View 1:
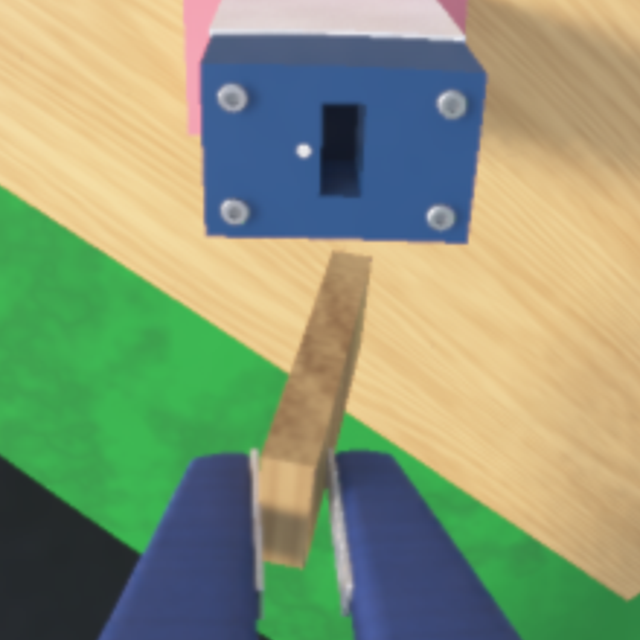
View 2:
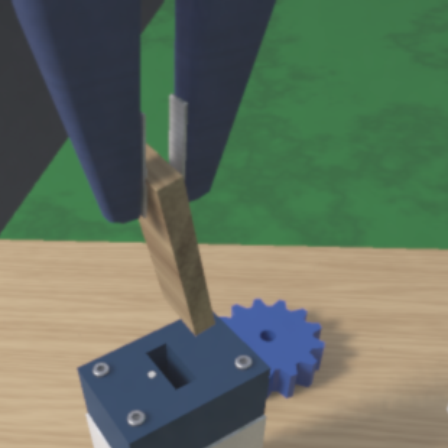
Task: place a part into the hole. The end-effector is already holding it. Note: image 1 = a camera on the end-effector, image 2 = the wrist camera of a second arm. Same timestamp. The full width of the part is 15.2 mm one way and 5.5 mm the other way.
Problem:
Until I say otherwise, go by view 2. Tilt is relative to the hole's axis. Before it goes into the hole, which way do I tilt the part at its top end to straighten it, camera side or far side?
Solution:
Far side

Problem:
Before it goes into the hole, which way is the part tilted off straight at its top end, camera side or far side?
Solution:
Camera side

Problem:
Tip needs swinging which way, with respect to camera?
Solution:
Toward the camera.

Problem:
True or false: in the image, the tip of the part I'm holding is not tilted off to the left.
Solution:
True

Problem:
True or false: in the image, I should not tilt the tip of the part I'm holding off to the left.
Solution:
False

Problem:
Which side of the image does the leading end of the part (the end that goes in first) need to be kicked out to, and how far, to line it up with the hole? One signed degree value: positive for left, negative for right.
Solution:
9°

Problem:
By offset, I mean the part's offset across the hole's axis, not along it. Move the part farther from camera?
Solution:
Yes

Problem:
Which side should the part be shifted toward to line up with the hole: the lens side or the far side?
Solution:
the far side

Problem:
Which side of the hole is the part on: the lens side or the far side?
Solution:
the lens side

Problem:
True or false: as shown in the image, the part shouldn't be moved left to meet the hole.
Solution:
False
